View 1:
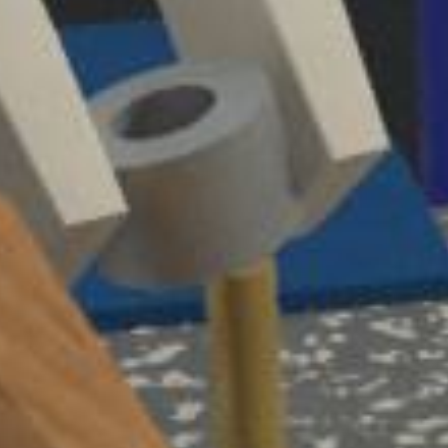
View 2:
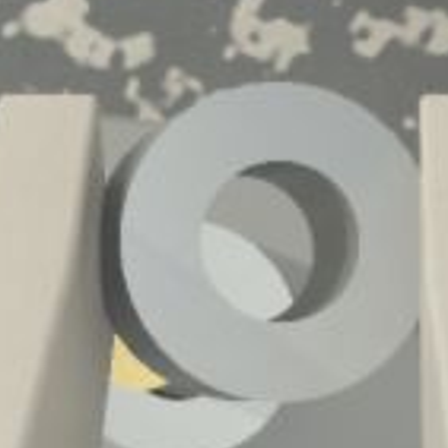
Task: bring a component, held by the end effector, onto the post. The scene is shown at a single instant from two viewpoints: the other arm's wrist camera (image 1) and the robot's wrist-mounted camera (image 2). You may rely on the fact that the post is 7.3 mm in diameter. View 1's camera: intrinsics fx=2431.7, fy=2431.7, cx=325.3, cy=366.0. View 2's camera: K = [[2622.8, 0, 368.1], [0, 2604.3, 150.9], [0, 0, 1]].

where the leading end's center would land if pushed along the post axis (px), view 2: (244, 253)
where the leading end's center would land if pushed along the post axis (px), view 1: (205, 298)
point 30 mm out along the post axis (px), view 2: (97, 340)
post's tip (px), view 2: (140, 339)
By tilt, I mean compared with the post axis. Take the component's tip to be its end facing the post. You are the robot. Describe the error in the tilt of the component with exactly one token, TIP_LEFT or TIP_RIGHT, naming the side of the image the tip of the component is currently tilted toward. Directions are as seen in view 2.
TIP_LEFT
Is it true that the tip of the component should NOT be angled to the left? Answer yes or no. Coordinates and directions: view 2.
yes
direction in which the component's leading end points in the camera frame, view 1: [0.25, 0.83, 0.51]
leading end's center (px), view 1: (201, 234)
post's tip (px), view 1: (239, 263)
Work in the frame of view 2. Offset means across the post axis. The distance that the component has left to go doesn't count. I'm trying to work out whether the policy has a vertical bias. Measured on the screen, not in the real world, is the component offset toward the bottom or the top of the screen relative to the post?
Top
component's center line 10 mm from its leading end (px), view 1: (172, 144)
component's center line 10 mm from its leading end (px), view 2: (269, 243)
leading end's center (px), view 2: (239, 250)
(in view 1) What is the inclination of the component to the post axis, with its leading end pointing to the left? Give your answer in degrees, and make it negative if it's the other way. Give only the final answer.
-12
